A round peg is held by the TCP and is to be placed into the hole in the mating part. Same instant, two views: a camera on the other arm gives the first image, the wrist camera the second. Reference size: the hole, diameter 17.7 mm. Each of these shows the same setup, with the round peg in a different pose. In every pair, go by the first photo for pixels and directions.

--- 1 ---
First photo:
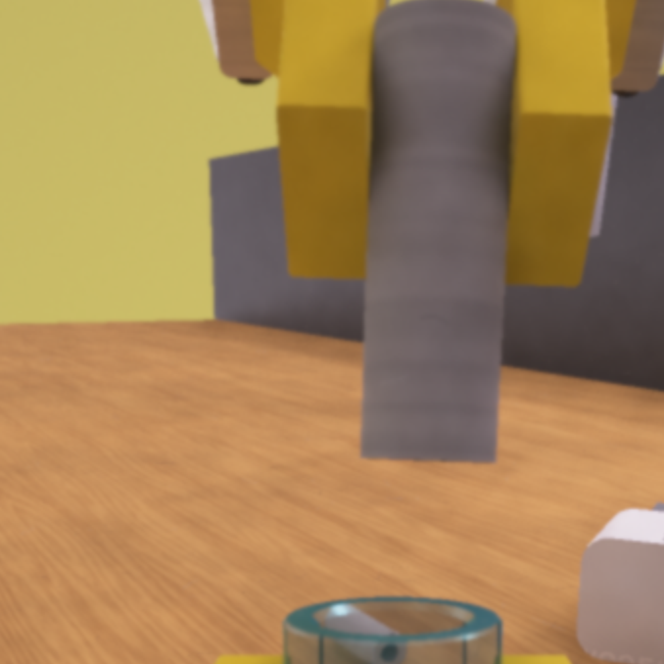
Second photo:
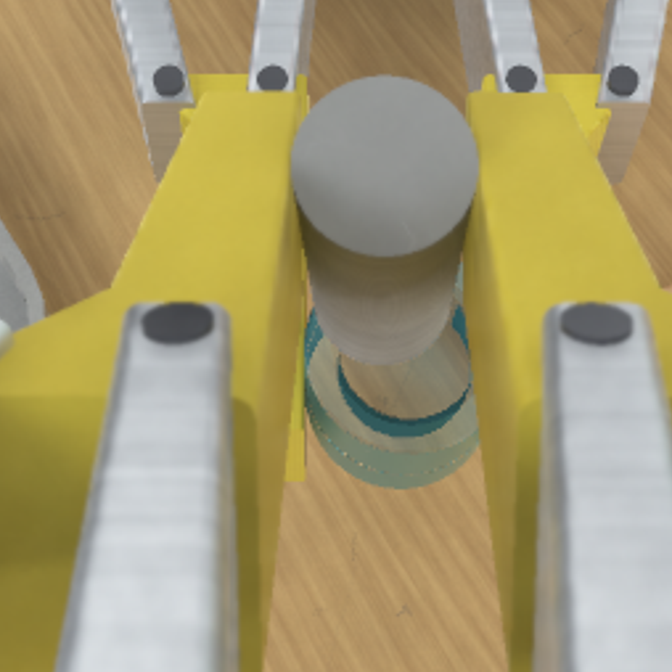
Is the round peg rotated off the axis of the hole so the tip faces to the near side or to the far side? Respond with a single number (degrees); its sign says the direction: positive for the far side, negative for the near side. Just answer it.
-4

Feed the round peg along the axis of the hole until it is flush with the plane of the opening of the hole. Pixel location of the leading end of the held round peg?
[427, 617]

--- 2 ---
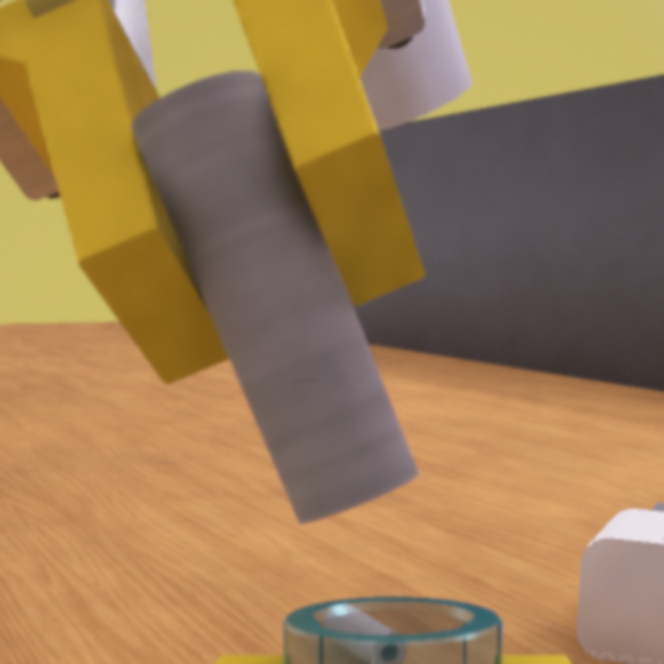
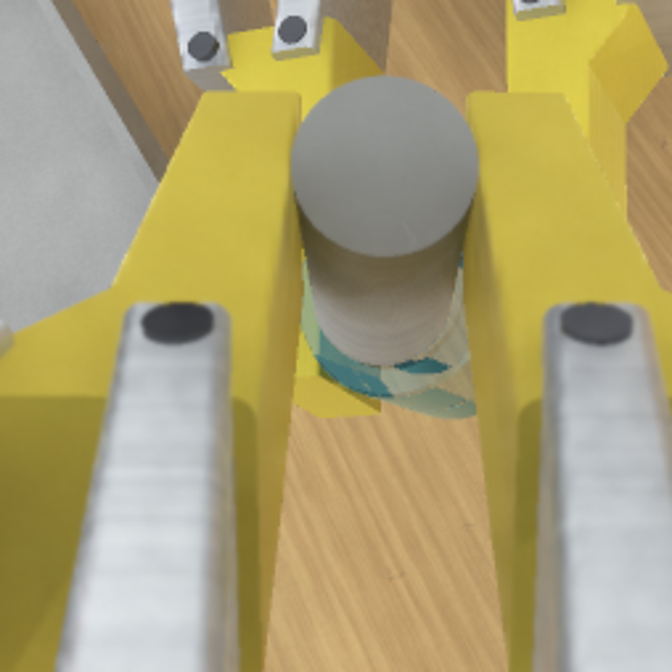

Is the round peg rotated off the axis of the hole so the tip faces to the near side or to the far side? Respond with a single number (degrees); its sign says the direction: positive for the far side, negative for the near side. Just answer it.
1

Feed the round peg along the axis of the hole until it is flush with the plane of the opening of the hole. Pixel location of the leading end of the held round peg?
[359, 610]

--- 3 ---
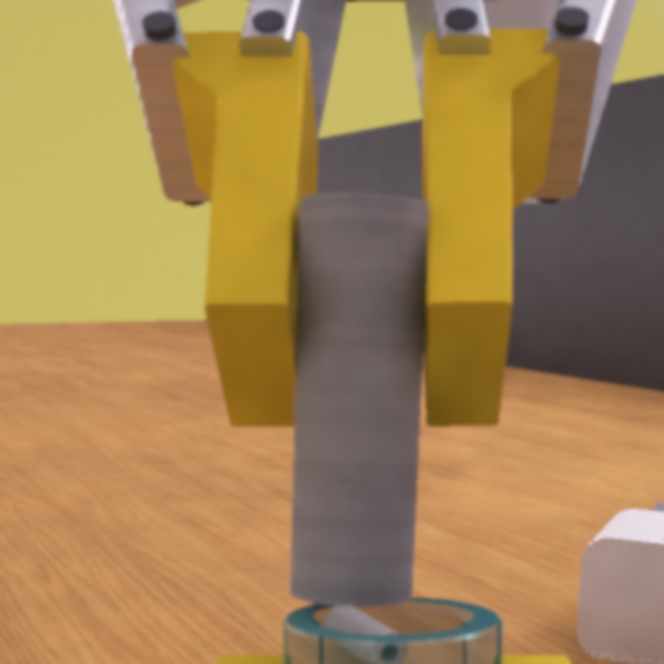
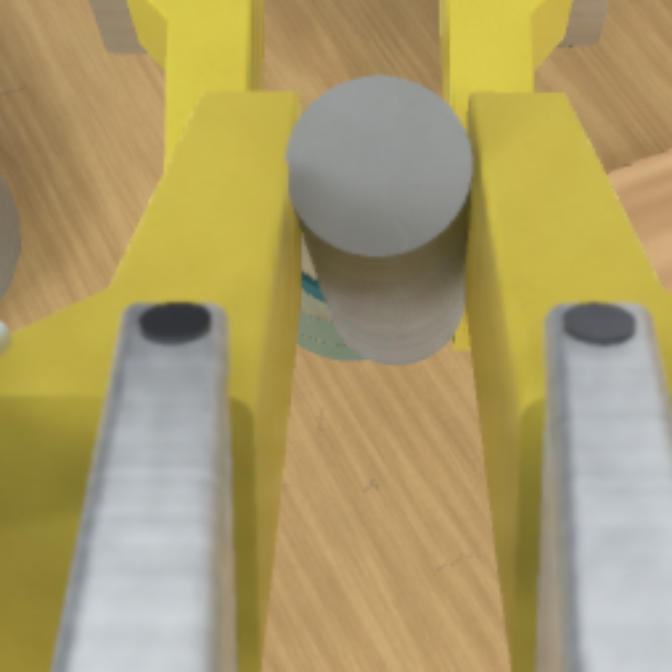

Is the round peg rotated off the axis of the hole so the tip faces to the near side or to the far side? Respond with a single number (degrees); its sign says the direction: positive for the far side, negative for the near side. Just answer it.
0

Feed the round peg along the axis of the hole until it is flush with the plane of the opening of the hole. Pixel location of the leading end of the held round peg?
[351, 600]

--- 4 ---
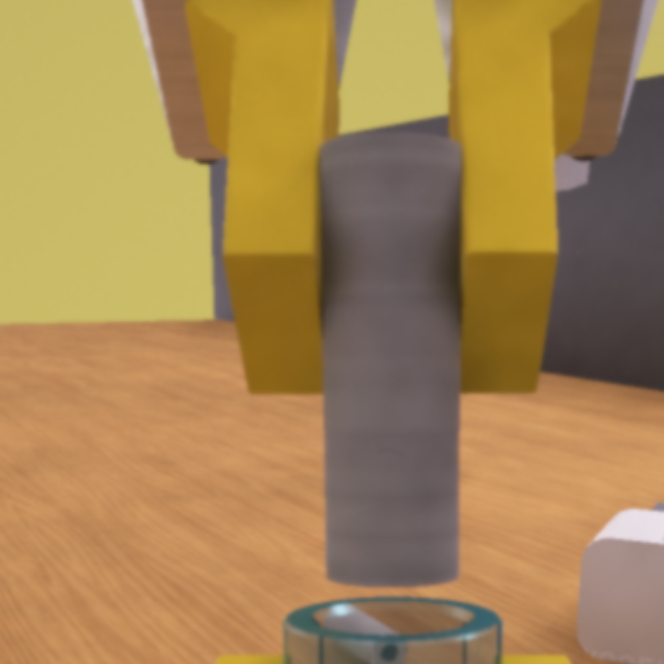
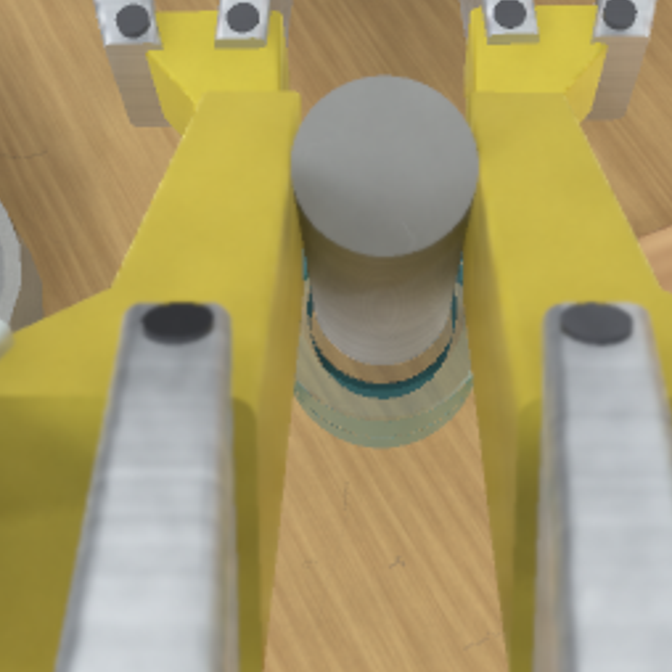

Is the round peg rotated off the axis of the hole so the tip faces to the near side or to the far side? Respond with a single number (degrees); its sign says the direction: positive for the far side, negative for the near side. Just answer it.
0

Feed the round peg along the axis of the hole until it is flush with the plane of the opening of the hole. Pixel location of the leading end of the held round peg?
[392, 616]
